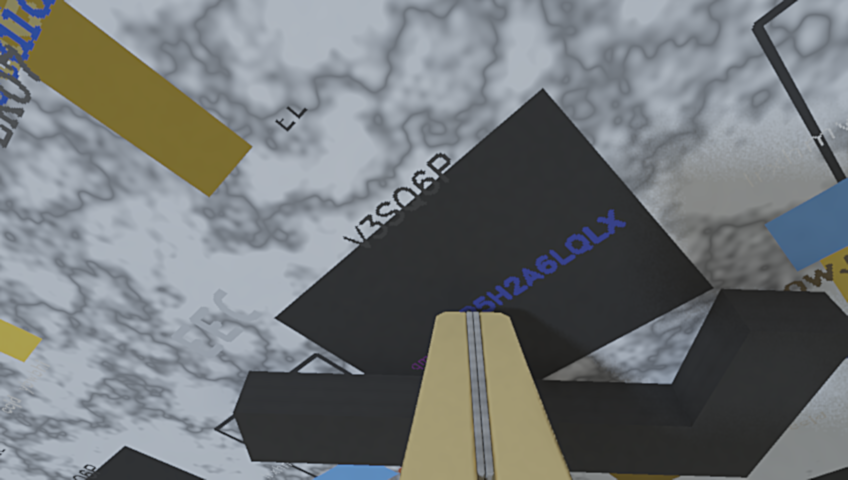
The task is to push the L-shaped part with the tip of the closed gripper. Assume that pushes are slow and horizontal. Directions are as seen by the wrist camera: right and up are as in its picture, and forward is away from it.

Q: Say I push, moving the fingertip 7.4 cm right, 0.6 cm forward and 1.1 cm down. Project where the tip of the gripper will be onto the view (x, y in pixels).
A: [801, 363]

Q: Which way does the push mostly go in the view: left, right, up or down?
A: right

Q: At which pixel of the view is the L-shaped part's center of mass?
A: [545, 413]

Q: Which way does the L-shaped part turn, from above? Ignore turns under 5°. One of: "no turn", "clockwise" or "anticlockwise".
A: clockwise

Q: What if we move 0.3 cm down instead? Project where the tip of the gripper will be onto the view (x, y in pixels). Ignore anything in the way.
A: [472, 333]

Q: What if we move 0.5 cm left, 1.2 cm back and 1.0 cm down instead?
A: [454, 384]
